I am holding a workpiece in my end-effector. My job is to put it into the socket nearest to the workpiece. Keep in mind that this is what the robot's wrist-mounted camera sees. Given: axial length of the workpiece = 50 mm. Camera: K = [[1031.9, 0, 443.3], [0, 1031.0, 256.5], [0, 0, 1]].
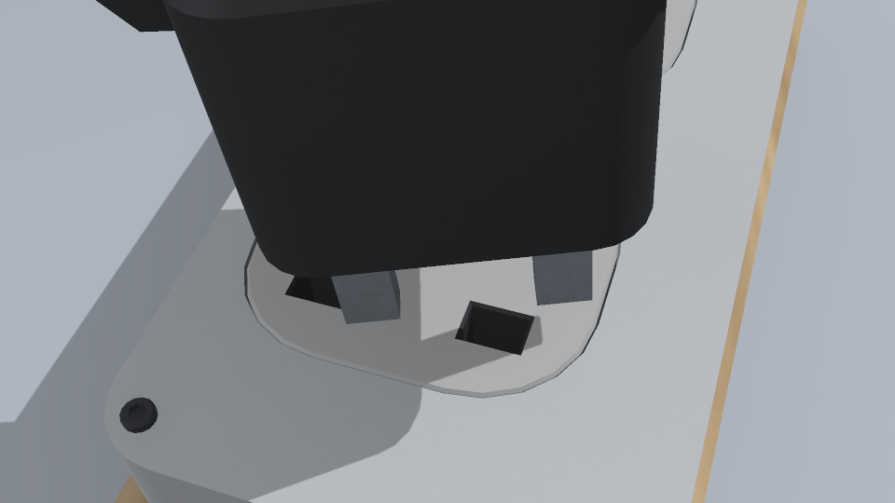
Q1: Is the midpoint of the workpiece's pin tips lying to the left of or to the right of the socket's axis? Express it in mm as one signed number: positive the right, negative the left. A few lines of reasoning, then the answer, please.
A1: Tip at (463, 238), socket at (434, 247)
Gap along the axis ≈ 3.7 mm
Pushed straight in, it lands at (464, 257)
Its miss has a component of 30.0 px to the right
Scale that way ≈ 7.99 px/mm
Offset = 30.0 / 7.99 = 3.8 mm
=> 3.8

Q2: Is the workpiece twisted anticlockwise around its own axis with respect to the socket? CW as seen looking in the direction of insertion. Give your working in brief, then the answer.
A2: Across its tip, its midline runs from (349, 250) to (580, 226)
Matched to the socket, that would run from (357, 218) to (577, 260)
So it's rolled about 21° anticlockwise
=> Yes

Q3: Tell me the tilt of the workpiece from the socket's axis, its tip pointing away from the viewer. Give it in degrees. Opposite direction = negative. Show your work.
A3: If it were straight, the workpiece would be seen about 40° from end-on
It's seen about 41° from end-on
Its upper end leans 41 - 40 = 1° away from the viewer, so its tip points toward the viewer
=> -1
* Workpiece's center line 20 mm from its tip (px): (445, 118)
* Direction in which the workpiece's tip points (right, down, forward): [0.11, 0.63, 0.77]
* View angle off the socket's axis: 40°
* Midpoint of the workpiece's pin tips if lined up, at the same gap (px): (432, 227)
